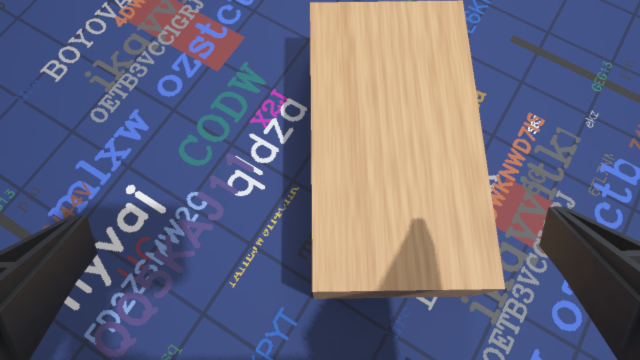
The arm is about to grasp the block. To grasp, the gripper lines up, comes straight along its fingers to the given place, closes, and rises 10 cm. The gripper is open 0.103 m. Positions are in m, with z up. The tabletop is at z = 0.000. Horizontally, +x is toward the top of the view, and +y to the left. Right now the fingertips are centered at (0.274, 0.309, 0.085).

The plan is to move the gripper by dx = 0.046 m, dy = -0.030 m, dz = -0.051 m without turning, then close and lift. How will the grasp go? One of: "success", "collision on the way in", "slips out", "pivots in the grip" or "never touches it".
success

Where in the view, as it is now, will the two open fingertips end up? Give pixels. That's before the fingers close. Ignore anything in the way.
(262, 142) and (538, 137)

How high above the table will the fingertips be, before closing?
0.033 m
